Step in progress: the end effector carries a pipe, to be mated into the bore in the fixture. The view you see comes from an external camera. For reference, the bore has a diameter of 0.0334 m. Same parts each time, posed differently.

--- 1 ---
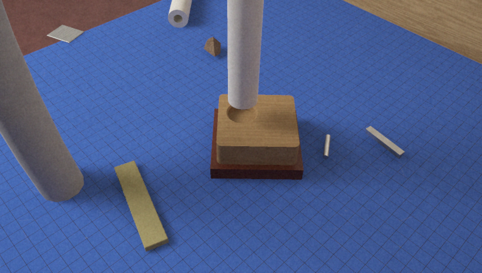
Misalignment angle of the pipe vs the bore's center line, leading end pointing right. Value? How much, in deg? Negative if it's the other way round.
0

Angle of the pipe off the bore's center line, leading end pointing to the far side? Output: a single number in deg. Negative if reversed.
0

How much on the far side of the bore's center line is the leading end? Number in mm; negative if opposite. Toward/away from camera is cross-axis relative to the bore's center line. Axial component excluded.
-9
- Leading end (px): (242, 99)
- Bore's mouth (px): (242, 112)
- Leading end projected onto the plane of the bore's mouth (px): (242, 117)
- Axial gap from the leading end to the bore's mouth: 27 mm

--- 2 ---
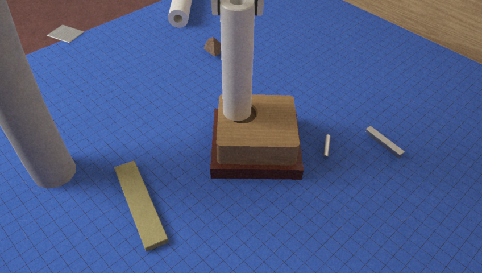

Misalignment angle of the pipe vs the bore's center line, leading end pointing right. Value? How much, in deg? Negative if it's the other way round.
1

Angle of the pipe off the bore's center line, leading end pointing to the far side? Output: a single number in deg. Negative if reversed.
0

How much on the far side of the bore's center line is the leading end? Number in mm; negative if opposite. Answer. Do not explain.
1
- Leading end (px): (237, 111)
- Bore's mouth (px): (242, 112)
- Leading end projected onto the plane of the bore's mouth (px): (237, 111)
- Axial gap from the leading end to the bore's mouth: 0 mm

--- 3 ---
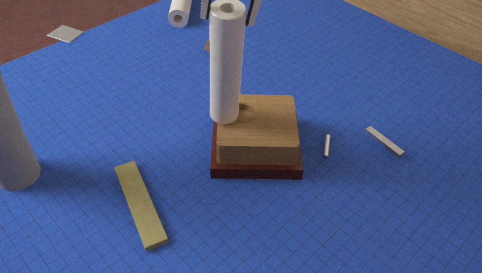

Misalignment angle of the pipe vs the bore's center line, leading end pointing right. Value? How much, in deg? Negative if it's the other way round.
-2

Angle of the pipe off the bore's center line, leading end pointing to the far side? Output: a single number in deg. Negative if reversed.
5

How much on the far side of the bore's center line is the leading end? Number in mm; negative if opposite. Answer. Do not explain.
-8
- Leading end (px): (224, 113)
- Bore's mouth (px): (242, 112)
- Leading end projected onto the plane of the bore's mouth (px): (224, 116)
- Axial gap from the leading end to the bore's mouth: 6 mm

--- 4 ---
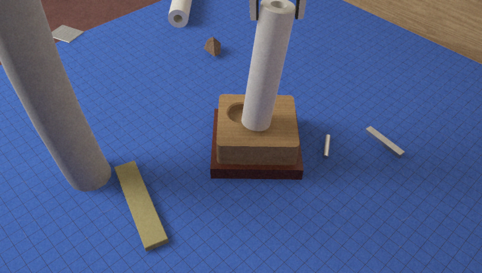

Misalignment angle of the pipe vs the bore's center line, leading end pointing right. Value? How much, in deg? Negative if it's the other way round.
-6

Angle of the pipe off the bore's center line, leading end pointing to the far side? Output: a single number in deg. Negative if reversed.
-5

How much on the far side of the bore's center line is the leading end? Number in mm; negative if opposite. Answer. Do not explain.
-20
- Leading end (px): (255, 121)
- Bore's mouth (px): (242, 112)
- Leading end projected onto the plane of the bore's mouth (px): (255, 124)
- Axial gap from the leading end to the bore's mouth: 5 mm

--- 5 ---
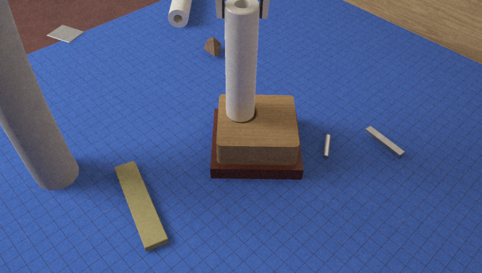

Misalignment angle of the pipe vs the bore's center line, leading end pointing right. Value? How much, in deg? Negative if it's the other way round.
0

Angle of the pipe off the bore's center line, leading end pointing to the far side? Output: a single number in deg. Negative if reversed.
2

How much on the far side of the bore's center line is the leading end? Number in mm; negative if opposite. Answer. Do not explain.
0
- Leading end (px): (240, 111)
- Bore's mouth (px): (242, 112)
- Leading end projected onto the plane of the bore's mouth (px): (240, 112)
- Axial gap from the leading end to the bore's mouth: 1 mm

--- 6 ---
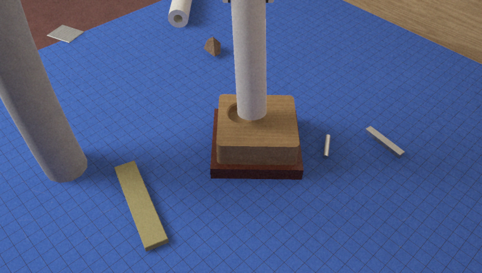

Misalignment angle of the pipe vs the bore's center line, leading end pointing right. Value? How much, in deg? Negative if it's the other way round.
4

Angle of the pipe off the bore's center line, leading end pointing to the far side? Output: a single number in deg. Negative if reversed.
-9

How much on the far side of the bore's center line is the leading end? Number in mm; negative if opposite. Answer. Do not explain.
-12
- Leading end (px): (252, 112)
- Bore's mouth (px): (242, 112)
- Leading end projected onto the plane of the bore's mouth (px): (251, 120)
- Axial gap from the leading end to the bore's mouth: 12 mm

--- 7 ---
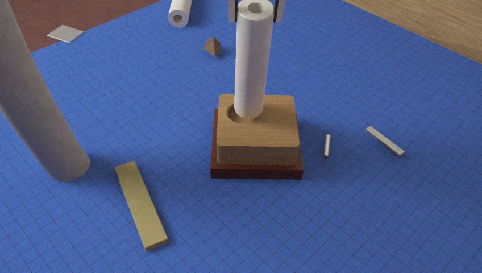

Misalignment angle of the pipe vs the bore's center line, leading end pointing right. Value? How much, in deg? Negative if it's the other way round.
-1

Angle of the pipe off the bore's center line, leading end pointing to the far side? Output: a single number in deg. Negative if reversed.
9

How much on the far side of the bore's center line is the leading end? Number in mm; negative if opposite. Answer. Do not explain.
-1
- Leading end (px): (248, 107)
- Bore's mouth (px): (242, 112)
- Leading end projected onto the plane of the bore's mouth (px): (248, 112)
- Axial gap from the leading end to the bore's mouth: 9 mm
